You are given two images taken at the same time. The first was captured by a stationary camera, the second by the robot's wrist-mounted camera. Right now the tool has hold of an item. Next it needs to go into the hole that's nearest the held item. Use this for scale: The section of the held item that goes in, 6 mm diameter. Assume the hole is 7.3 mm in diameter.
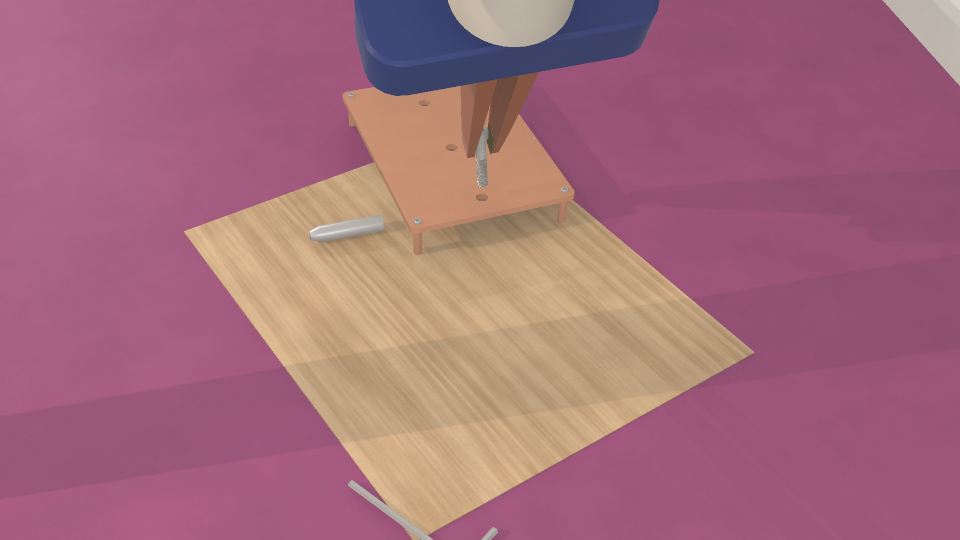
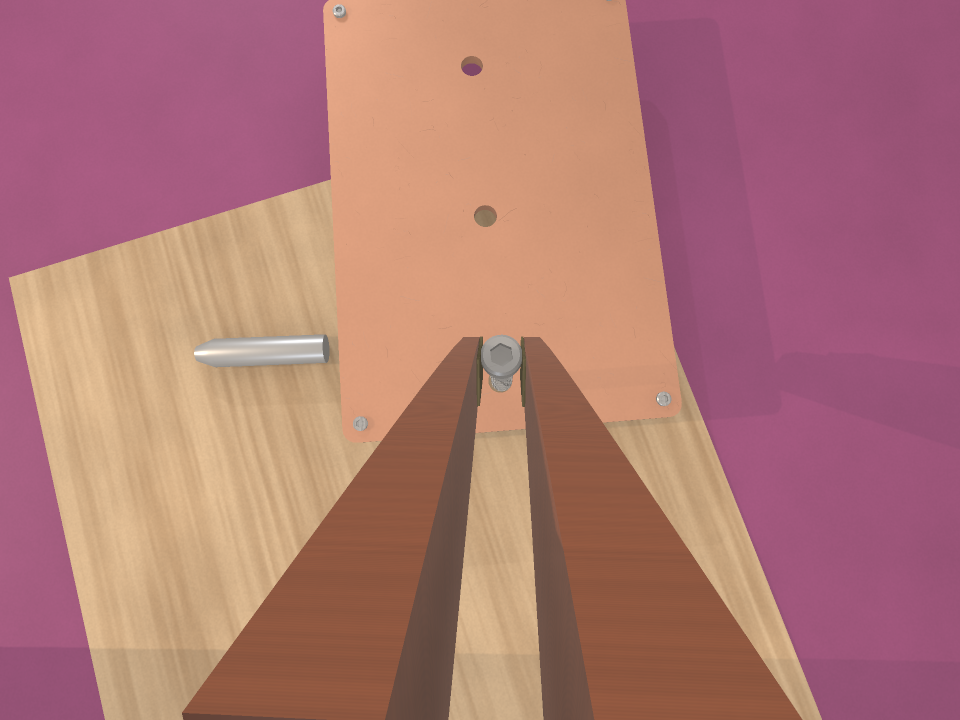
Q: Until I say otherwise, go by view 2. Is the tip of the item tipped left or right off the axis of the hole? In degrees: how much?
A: right, 4°
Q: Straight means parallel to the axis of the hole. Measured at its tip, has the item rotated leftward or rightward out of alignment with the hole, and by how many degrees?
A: Rightward, 4°
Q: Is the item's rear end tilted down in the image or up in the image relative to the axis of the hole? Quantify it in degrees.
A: up, 3°
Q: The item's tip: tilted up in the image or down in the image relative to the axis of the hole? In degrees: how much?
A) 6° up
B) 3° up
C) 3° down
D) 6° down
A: C
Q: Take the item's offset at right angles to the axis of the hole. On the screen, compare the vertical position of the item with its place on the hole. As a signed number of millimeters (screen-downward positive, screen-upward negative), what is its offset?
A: +1.3 mm
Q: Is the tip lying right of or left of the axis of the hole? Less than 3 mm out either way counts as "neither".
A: neither
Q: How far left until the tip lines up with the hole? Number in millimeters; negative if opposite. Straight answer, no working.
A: -0.3
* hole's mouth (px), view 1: [482, 197]
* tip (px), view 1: [482, 184]
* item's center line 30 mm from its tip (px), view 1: [480, 140]
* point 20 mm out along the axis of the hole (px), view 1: [483, 169]
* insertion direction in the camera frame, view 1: [-0.03, 0.74, 0.67]
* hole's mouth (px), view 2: [500, 380]
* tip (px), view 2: [501, 381]
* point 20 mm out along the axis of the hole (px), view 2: [505, 372]
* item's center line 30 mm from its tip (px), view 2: [501, 360]
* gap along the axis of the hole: 10.3 mm
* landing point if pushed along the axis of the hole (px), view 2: [499, 385]
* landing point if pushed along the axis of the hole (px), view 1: [482, 198]
